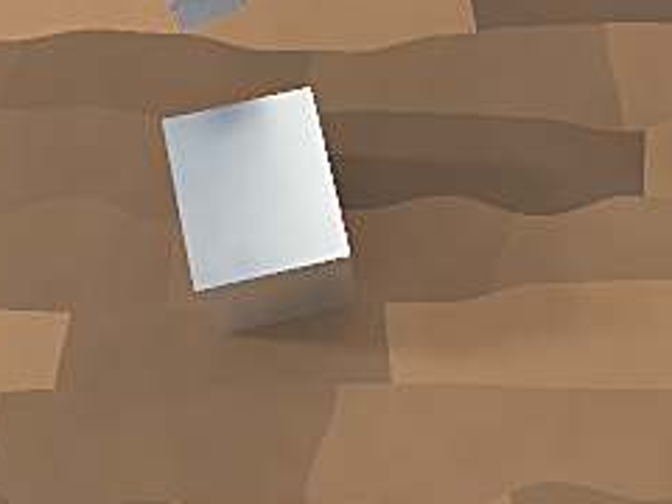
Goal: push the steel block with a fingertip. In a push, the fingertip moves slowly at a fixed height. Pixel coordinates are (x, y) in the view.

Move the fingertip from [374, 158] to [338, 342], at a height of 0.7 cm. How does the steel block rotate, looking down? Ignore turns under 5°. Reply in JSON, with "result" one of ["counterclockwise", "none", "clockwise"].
{"result": "clockwise"}
